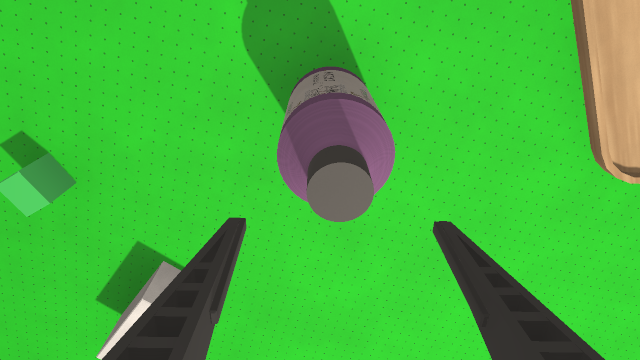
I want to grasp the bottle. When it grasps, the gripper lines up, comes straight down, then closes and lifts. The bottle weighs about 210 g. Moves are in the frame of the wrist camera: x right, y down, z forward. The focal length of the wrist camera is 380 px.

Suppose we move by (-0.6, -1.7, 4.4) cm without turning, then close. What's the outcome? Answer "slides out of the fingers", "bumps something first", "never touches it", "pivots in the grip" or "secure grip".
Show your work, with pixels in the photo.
Open fingertips: (250, 176) and (391, 179)
Their height above the table: 10.8 cm
Way in: clear.
The fingers overlap it by 2.2 cm from their tips.
Width at the pads: 2.9 cm
Once gripped, the pads press on it about 30° from head-on.
Weight: about 210 g
Center of mass: (333, 133), 0.3 cm horizontally from the middle of where it's gripped
The pads can hold that.
Answer: secure grip

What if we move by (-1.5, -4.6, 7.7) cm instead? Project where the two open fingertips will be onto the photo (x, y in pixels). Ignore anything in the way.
(246, 124) and (365, 127)

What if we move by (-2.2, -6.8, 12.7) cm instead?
(250, 103) and (346, 105)

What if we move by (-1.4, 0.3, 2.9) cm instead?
(225, 222) and (380, 225)

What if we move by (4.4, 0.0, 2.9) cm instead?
(361, 215) and (514, 217)

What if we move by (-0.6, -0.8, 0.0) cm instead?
(228, 200) and (415, 203)

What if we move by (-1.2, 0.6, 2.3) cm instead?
(228, 230) and (387, 233)

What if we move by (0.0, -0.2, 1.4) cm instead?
(254, 212) and (423, 215)

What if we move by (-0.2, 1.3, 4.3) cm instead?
(260, 240) and (402, 242)
